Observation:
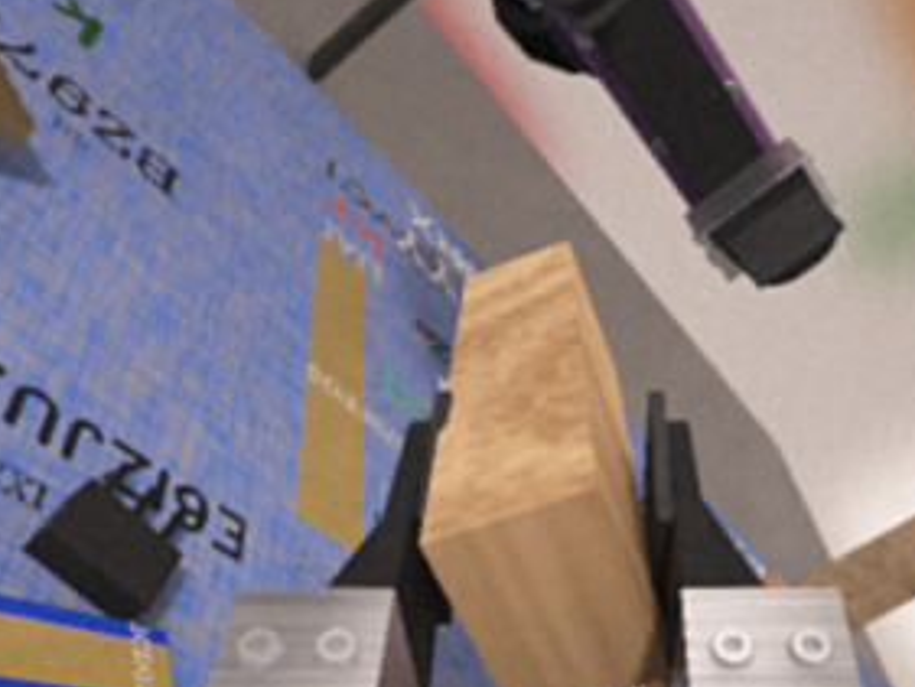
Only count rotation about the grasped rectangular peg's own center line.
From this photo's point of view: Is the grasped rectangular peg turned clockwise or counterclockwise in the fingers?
Counterclockwise
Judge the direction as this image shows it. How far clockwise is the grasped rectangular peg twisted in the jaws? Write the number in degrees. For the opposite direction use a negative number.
-19
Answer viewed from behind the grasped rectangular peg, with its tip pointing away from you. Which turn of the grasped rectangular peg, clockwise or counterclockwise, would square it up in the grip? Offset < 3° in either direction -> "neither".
Clockwise
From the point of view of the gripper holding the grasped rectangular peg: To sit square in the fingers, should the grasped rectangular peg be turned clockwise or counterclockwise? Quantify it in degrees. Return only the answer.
Clockwise, 19°
